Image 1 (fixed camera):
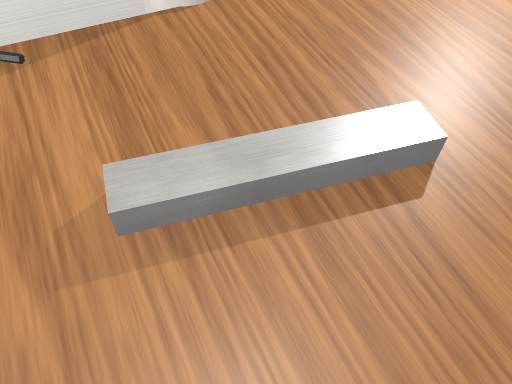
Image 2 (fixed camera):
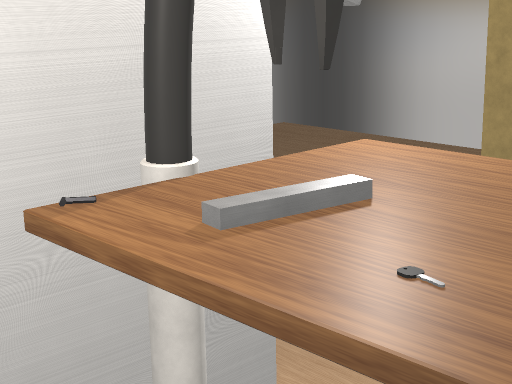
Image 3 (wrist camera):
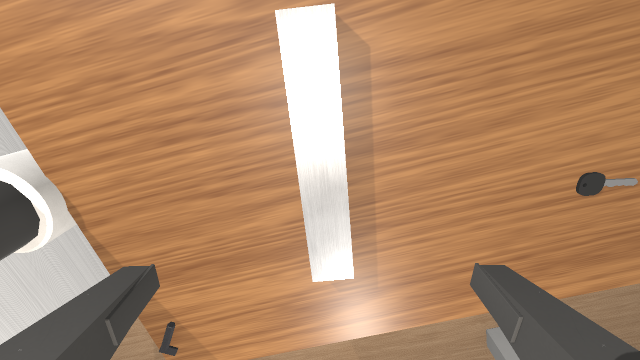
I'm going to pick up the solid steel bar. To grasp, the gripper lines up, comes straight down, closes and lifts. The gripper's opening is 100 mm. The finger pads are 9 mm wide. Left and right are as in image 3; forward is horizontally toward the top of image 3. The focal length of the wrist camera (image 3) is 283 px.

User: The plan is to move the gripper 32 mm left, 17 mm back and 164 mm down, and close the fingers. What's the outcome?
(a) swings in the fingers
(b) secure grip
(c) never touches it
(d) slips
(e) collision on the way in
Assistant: e
